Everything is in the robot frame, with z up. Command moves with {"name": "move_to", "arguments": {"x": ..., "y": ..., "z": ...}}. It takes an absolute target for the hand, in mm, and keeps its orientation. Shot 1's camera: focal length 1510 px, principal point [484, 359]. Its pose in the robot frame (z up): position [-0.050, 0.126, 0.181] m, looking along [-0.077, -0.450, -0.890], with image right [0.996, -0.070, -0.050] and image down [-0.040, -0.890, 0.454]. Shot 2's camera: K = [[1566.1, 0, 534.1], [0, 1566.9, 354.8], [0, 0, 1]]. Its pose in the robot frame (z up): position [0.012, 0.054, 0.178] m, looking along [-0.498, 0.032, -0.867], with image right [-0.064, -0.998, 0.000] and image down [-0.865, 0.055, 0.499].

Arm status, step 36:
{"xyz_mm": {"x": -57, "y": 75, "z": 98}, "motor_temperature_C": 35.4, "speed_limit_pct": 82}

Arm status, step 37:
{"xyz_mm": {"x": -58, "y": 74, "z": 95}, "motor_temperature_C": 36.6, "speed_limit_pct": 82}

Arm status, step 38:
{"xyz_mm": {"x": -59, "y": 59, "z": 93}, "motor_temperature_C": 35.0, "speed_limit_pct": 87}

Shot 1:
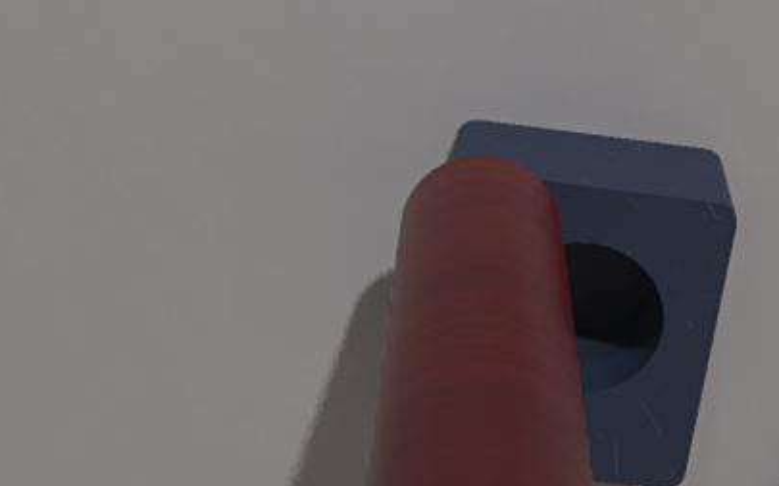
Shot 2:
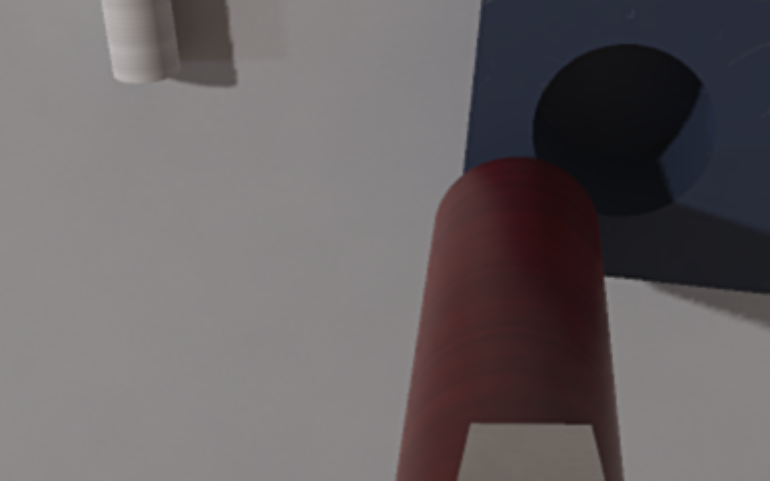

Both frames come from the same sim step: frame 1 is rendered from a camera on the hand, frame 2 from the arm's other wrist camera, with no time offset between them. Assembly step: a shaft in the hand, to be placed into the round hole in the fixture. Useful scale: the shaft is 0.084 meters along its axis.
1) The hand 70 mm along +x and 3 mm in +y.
{"name": "move_to", "arguments": {"x": 11, "y": 62, "z": 93}}
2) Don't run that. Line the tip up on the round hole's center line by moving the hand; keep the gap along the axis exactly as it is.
{"name": "move_to", "arguments": {"x": -48, "y": 47, "z": 93}}
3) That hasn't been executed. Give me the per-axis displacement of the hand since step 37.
{"x": -1, "y": -15, "z": -2}
